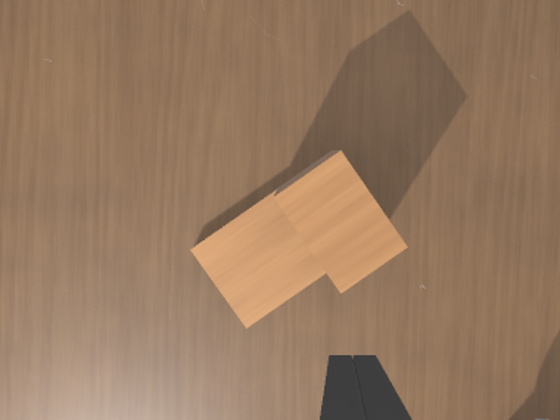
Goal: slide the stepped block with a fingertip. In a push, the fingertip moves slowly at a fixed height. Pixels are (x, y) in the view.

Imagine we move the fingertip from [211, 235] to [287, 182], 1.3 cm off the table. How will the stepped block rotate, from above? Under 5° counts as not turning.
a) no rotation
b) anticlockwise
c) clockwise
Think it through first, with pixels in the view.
In the view, it goes mostly right.
The center of mass is at [318, 224].
The push's line passes above the center of mass.
Pushing right, above the center of mass, turns it clockwise.
Answer: c
